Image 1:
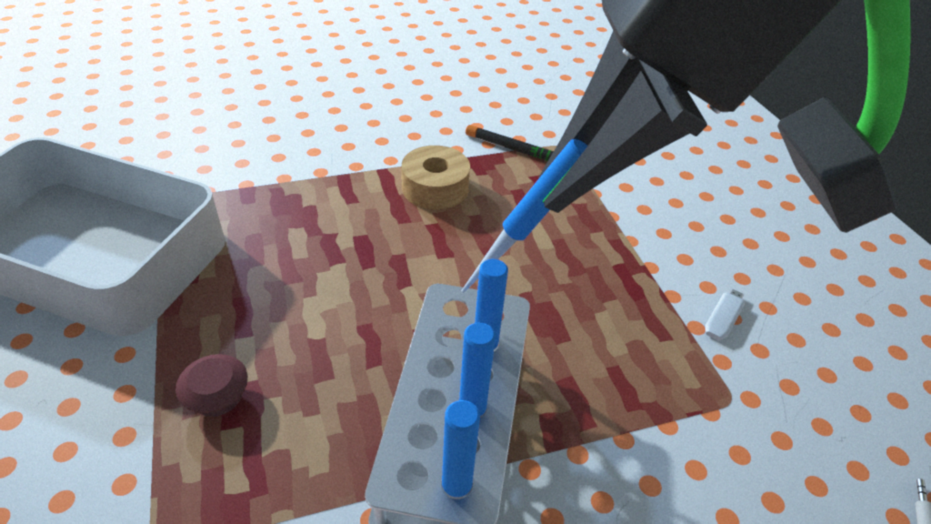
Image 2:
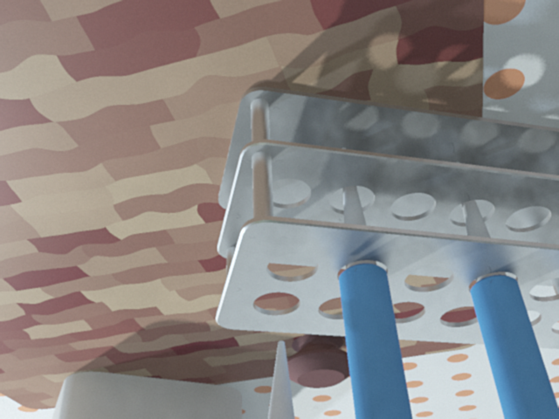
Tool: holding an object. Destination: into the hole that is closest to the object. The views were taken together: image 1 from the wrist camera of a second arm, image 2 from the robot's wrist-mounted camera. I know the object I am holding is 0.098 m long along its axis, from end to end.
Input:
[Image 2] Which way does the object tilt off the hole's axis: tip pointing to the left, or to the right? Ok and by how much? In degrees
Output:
right, 2°

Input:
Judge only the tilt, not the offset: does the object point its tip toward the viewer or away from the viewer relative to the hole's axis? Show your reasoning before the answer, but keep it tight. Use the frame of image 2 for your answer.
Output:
If it were straight, the object would be seen about 65° from end-on
It's seen about 36° from end-on
Its tail end leans 65 - 36 = 29° toward the viewer, so its tip points away from the viewer
So: away

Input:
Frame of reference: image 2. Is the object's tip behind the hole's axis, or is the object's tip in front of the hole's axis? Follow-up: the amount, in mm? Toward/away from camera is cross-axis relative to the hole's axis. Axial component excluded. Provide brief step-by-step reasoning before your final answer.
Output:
Image 2: tip at (281, 343), hole at (276, 304)
Image 1: tip at (462, 291), hole at (455, 308)
Let g be the gap along the axis, d the offset away from image 2's camera, and s the offset to the right in image 2
s ≈ 0.7 mm
In image 2 it looks 10.3 mm out along the axis: 0.88 g + 0.48 d = 10.3
In image 1 it looks 3.2 mm across the axis (right is positive): -1.0 d + 0.09 s = 3.2
Solving: g = 13.4 mm, d = -3.1 mm
So: in front, 3.1 mm
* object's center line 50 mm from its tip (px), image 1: (519, 224)
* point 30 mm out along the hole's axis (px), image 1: (457, 267)
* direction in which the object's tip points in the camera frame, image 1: [-0.53, 0.64, 0.55]
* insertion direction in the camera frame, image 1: [-0.05, 0.71, 0.70]
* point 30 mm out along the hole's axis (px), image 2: (281, 409)
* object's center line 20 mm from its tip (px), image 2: (281, 394)
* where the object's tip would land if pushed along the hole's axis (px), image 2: (279, 298)
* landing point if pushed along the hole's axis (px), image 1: (461, 309)

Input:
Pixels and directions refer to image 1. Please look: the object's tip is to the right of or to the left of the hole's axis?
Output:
right
